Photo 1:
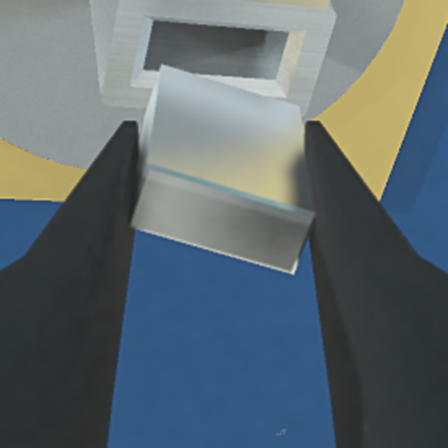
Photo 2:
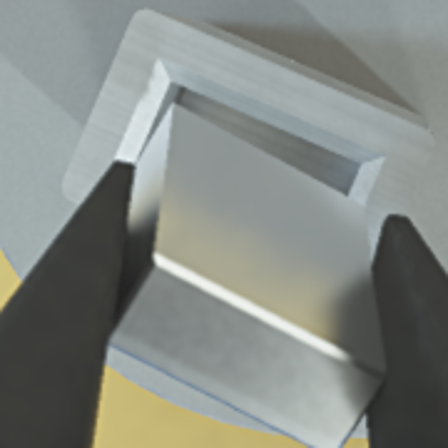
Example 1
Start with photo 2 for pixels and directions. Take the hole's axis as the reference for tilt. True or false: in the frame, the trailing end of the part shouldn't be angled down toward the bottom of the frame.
True
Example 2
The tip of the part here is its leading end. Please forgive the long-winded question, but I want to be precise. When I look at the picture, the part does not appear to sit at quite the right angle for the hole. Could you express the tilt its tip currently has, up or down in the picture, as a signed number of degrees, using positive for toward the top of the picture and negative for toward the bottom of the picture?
+18°
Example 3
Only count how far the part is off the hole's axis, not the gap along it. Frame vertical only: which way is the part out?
Toward the bottom
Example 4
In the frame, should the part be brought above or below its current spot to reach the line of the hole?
Above
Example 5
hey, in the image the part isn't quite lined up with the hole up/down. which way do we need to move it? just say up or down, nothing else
up
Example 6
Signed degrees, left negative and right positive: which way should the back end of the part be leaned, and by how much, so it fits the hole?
-5°
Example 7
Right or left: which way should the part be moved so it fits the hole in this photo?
left
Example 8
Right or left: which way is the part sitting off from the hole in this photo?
right
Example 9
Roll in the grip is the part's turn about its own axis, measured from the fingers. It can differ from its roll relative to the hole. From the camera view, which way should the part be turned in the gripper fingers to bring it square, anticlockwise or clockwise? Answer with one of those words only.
anticlockwise
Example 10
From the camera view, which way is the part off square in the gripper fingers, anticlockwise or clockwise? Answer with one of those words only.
clockwise
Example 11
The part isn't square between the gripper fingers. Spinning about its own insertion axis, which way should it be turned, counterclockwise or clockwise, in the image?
counterclockwise
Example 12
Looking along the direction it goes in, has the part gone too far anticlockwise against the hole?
No
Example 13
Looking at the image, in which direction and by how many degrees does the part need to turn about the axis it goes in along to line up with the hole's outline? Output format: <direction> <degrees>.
counterclockwise 7
